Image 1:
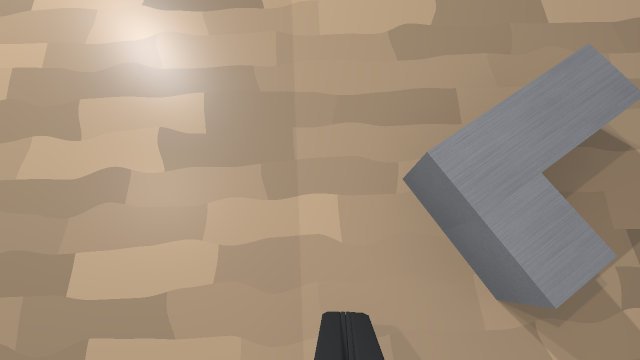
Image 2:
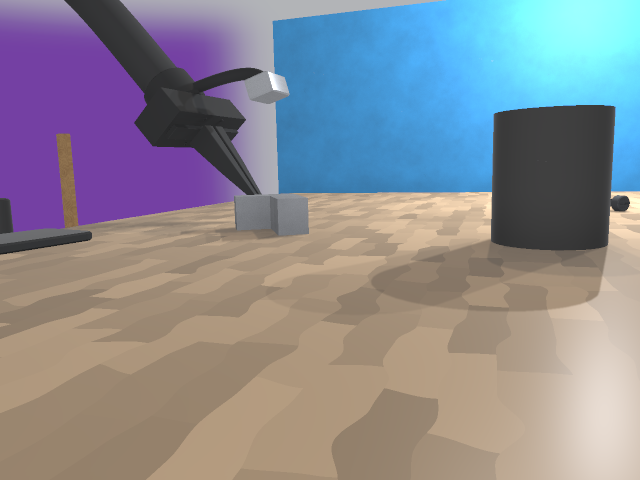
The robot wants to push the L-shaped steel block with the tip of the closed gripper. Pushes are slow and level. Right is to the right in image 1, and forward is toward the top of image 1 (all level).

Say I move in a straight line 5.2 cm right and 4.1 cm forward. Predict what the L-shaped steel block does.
It slides along with almost no turn.

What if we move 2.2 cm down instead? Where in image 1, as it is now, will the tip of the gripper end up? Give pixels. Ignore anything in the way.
(340, 308)

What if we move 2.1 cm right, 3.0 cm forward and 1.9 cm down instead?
(387, 234)
